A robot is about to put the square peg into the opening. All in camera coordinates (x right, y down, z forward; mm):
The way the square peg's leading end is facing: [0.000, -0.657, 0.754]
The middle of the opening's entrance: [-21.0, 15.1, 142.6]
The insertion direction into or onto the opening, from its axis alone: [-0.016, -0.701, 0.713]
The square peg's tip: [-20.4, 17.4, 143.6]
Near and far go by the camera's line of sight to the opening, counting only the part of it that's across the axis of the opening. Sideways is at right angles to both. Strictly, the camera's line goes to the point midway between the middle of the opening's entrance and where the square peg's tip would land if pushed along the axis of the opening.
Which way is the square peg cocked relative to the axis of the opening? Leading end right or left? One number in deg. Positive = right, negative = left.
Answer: 1
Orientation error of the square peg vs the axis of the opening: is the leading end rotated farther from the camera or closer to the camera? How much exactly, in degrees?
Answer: 3 degrees farther
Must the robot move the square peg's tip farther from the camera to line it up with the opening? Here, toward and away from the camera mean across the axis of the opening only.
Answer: No
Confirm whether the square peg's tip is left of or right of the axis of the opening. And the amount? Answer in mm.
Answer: 1.0 mm right
